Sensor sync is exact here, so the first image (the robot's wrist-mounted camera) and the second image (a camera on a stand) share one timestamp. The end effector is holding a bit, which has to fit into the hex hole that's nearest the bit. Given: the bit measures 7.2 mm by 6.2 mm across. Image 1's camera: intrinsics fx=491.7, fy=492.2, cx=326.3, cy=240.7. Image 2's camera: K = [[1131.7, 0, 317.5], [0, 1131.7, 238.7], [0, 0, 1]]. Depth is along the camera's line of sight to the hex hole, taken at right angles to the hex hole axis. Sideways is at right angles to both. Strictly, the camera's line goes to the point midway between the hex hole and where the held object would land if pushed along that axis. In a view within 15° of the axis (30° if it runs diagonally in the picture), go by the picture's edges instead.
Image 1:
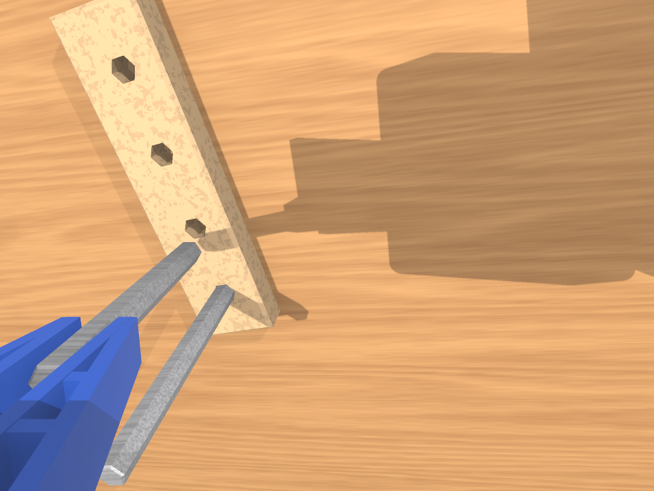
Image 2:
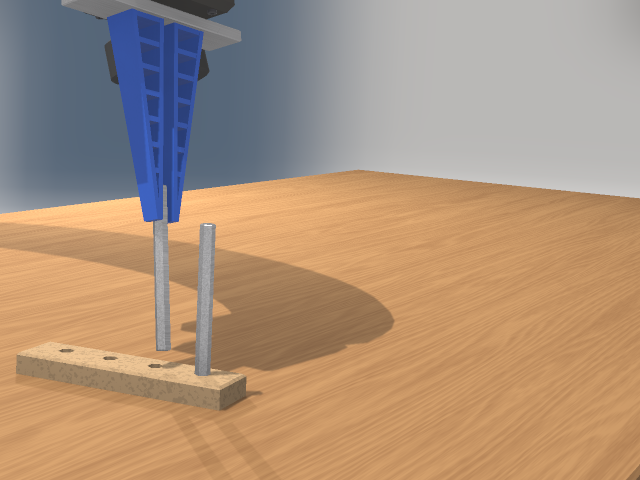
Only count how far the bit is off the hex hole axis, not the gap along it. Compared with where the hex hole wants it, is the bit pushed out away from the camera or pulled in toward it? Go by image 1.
Pushed out
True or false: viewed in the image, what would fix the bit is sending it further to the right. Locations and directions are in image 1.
False
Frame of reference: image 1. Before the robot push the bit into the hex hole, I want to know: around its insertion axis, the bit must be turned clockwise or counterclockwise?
Counterclockwise
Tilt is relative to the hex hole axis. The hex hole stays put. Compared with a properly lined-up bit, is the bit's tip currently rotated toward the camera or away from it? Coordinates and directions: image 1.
The tip is rotated 18° away from the camera.
